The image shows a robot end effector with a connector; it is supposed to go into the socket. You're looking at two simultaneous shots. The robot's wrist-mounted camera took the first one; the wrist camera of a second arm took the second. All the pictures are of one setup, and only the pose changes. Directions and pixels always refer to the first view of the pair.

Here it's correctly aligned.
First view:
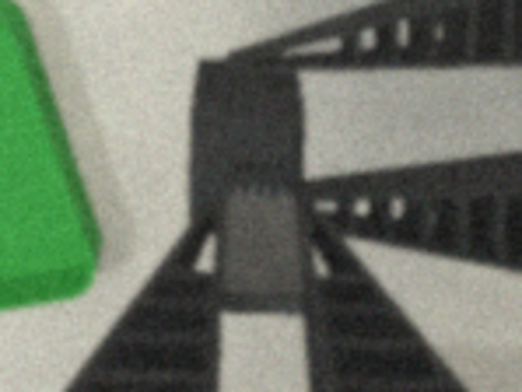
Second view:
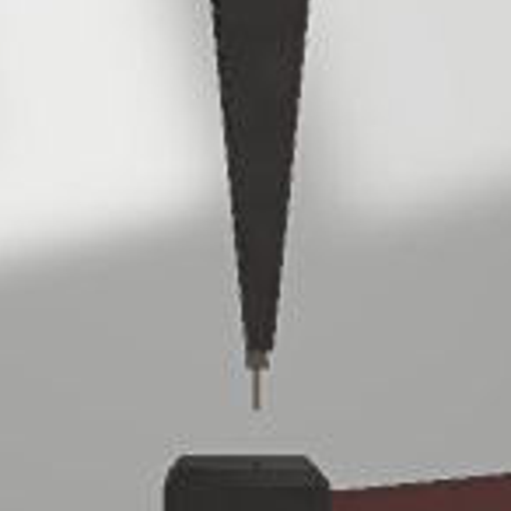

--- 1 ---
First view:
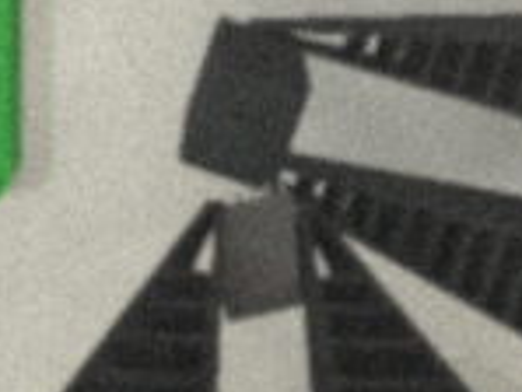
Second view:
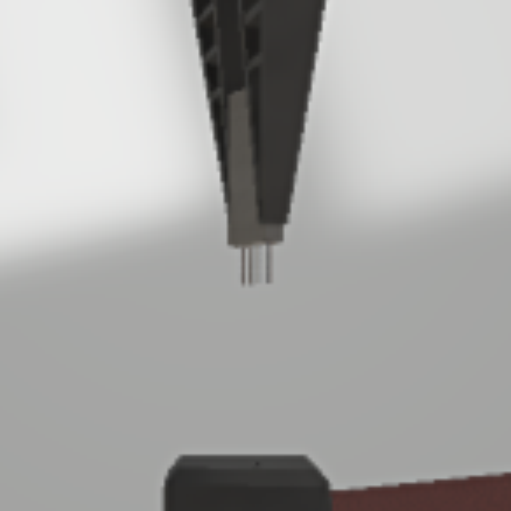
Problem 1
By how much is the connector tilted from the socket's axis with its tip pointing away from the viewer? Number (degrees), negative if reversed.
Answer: 0
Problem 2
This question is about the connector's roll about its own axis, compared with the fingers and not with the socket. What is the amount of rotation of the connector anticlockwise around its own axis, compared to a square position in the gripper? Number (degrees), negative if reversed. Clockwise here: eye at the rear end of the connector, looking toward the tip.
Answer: +15
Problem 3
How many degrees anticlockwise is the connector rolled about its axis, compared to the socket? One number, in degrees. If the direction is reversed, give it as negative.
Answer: +33
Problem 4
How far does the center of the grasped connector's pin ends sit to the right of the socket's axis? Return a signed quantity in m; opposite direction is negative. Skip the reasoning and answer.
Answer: 0.0000
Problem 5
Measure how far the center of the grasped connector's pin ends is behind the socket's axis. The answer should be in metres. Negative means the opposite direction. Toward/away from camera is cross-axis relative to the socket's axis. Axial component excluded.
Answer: +0.0001
